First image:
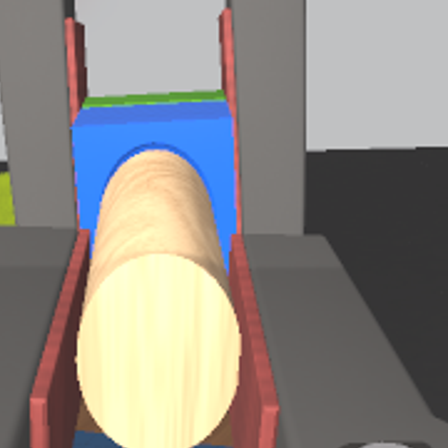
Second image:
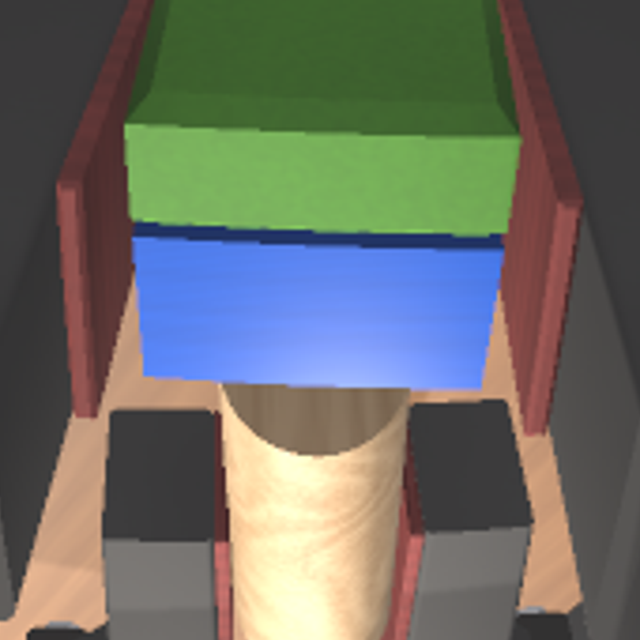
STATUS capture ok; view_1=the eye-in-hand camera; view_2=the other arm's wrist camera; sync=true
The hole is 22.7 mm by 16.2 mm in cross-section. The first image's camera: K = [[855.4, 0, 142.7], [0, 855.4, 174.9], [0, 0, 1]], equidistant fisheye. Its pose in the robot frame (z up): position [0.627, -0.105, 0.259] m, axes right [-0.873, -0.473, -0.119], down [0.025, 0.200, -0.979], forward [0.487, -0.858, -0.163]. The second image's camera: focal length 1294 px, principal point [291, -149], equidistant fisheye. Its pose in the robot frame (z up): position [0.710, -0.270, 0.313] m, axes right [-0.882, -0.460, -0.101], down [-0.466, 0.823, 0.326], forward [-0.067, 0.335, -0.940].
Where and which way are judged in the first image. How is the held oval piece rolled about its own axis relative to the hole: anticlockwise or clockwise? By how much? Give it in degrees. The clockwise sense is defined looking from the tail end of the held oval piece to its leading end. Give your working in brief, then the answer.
Across its leading end, its midline runs from [98, 228] to [213, 229]
Matched to the hole, that would run from [98, 231] to [213, 225]
So it's rolled about 4° clockwise
Answer: Clockwise, 4°
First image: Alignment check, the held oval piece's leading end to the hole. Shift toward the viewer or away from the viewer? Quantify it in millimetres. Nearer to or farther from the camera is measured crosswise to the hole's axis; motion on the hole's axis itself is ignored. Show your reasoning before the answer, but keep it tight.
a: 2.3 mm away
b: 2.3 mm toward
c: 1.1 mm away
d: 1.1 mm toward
The first image: leading end at [156, 228], hole at [157, 220]
The second image: leading end at [314, 350], hole at [318, 242]
Let g be the gap along the axis, d the offset away from the first image's camera, and s the offset to the right in the first image
s ≈ -0.2 mm
In the first image it looks 1.2 mm out along the axis: 0.33 g + 0.94 d = 1.2
In the second image it looks 9.0 mm out along the axis: 0.73 g - 0.68 d - 0.07 s = 9.0
Solving: g = 10.2 mm, d = -2.3 mm
Answer: a
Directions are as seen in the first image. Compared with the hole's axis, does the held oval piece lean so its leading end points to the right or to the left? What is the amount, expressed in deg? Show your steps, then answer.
Leading end at [156, 228]
30 mm back along its center line: [158, 326]
If it were straight, that would be at [151, 325]
The difference has a component of 7.0 px to the right
At about 9.66 px/mm, that's 7.0 / 9.66 = 0.7 mm
Its tail end leans asin(0.7 / 30) = 1° that way, so its leading end points to the left
Answer: Left, 1°
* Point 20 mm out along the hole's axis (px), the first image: [155, 271]
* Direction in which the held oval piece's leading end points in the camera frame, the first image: [0.01, -0.28, 0.96]
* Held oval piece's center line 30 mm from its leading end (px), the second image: [313, 550]
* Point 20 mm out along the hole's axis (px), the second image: [311, 405]
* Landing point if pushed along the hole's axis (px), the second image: [317, 262]
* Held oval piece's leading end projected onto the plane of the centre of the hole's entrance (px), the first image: [157, 205]
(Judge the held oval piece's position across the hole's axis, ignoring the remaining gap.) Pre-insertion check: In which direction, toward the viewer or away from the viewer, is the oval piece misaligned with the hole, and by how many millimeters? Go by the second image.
Toward the viewer, 2.3 mm
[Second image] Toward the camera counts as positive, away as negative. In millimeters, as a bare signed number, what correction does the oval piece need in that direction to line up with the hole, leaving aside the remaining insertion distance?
-2.3
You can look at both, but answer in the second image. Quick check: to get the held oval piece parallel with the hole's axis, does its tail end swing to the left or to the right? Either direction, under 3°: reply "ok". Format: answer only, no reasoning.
ok
